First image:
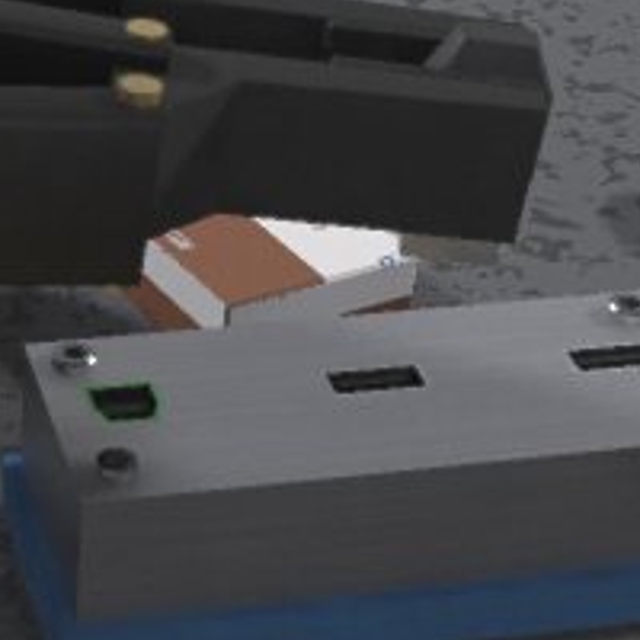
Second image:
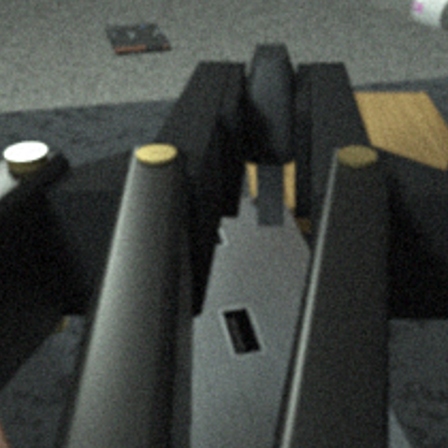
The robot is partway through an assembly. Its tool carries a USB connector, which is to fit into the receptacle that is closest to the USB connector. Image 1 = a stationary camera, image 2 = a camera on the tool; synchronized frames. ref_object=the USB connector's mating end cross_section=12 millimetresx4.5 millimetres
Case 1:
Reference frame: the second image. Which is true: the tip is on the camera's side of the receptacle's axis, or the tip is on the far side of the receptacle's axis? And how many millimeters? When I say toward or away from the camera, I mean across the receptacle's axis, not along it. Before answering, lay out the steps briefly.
The second image: tip at (271, 210), receptacle at (241, 330)
The first image: tip at (446, 254), receptacle at (375, 379)
Let g be the gap along the axis, d the offset away from the second image's camera, and s the offset to the right in the second image
s ≈ 5.0 mm
In the second image it looks 20.4 mm out along the axis: 0.76 g + 0.65 d - 0.01 s = 20.4
In the first image it looks 6.3 mm across the axis (right is positive): 0.99 d + 0.17 s = 6.3
Solving: g = 22.2 mm, d = 5.5 mm
So: 5.5 mm to the far side
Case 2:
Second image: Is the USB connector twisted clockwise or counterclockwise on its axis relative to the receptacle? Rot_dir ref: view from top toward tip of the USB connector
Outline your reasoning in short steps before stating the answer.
Across its tip, its midline runs from (258, 210) to (284, 210)
Matched to the receptacle, that would run from (259, 212) to (283, 209)
So it's rolled about 17° clockwise
So: clockwise
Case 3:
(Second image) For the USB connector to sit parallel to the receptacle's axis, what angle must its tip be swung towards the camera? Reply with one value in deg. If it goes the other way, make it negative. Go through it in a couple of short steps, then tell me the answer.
If it were straight, the USB connector would be seen about 58° from end-on
It's seen about 62° from end-on
Its top leans 62 - 58 = 4° away from the camera, so its tip points towards the camera
So: -4
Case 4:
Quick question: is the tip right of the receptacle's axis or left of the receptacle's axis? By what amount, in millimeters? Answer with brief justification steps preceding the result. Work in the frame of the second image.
Tip at (271, 210), receptacle at (241, 330)
Gap along the axis ≈ 22.3 mm
Pushed straight in, it lands at (268, 311)
Its miss has a component of 27.0 px right
Scale that way ≈ 5.4 px/mm
Offset = 27.0 / 5.4 = 5.0 mm
So: 5.0 mm right
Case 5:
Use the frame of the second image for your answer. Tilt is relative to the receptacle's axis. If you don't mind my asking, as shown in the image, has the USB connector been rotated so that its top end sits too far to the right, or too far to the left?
Its top end sits 2° too far to the left.
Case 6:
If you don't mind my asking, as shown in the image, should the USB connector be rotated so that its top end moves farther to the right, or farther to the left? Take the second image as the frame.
Its top end should move 2° farther to the right.
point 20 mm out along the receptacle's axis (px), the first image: (395, 247)
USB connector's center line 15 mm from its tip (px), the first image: (473, 144)
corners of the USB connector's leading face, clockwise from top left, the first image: (397, 239), (494, 252), (497, 269), (399, 257)
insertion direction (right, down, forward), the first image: [-0.02, 0.82, 0.58]
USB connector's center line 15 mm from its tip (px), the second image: (270, 132)
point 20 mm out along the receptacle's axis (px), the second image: (242, 239)
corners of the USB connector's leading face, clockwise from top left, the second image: (260, 195), (285, 195), (283, 228), (256, 227)
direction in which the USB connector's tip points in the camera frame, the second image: [-0.01, 0.92, 0.38]
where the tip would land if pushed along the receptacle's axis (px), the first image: (422, 403)
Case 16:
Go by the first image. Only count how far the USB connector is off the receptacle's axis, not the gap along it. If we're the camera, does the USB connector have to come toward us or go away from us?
away from us
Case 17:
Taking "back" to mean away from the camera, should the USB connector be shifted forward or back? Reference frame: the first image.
back
